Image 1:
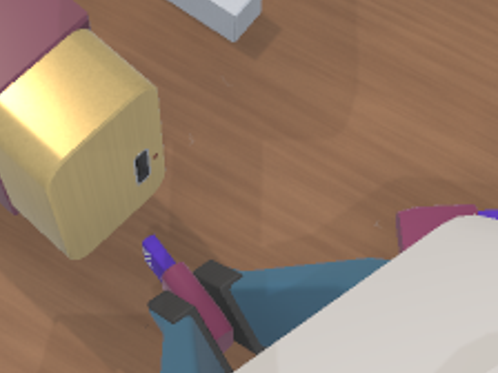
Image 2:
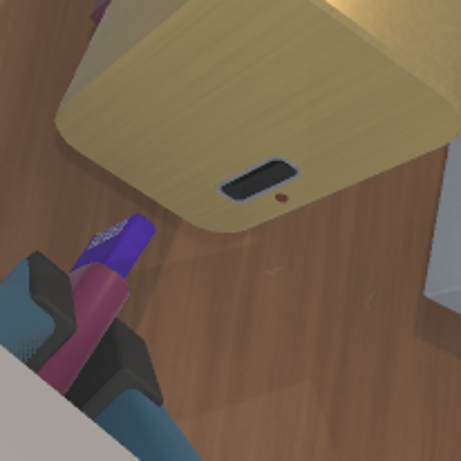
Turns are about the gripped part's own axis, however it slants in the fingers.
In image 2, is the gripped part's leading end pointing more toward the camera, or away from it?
Away

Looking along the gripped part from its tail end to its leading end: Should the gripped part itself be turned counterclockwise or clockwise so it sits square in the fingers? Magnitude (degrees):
0.0 degrees

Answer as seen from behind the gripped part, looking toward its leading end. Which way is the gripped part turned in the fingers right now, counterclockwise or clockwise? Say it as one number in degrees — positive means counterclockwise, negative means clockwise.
0.0
